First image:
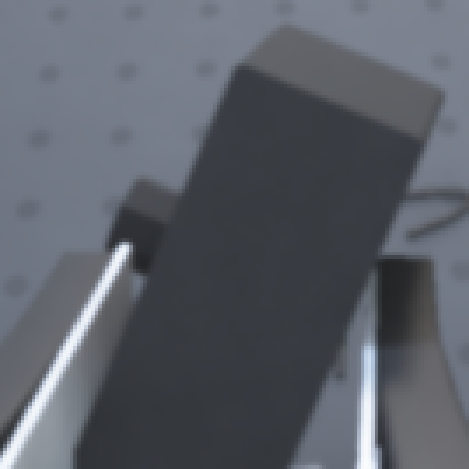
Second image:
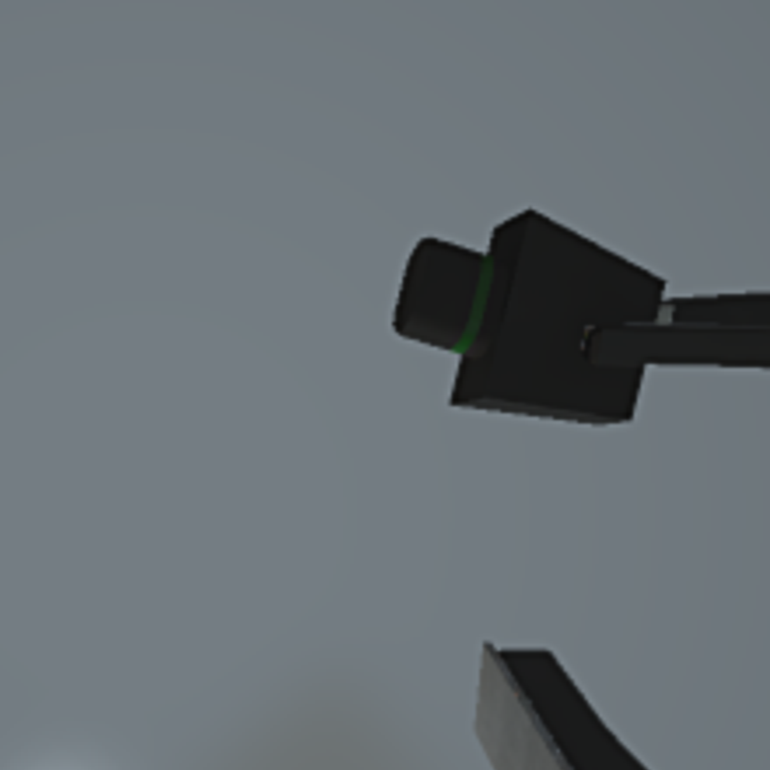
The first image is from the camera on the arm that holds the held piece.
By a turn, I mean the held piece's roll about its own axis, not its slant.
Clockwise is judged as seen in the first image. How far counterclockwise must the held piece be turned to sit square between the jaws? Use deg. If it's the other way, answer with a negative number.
22
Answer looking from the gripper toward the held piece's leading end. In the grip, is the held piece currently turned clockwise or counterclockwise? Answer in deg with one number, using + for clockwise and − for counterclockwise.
22
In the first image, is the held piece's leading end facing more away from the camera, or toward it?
Away
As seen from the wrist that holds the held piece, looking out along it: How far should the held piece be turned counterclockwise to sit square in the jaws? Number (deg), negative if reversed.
22
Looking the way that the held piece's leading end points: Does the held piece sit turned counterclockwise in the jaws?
No
